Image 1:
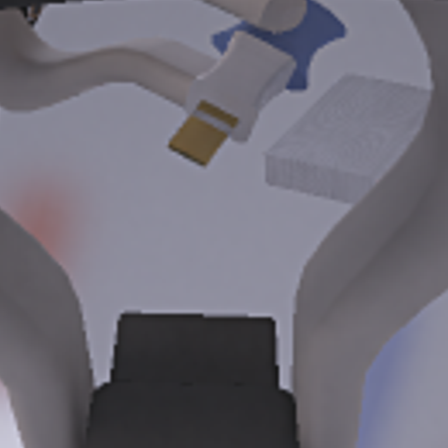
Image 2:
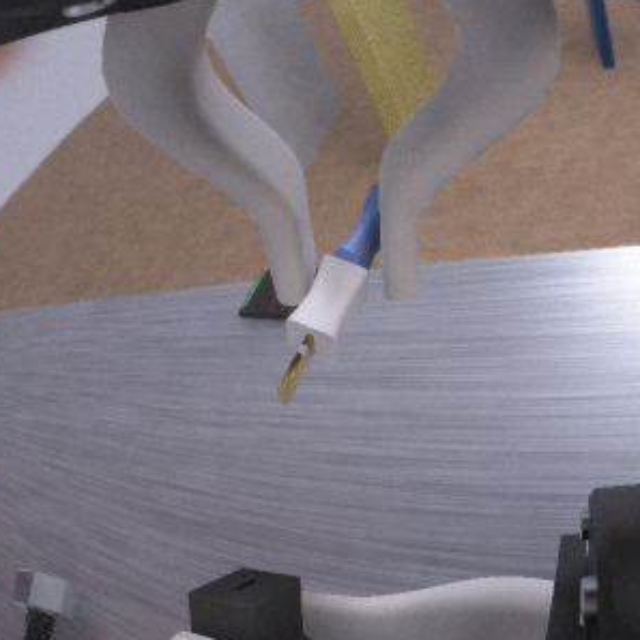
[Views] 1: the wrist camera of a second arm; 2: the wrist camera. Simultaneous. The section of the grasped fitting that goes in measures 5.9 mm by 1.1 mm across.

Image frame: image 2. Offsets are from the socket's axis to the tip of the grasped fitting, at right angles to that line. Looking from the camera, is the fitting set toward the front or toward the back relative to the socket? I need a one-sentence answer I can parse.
It is set toward the front.

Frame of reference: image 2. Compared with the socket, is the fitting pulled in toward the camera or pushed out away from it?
Pulled in

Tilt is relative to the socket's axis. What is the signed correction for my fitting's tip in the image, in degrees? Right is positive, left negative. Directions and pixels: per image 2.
26°

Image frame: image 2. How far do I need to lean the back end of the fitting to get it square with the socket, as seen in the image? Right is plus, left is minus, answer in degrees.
-26°

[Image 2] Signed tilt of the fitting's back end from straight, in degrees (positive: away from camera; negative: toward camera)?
+15°

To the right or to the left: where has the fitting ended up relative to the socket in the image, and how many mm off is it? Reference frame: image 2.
To the right, 5.9 mm
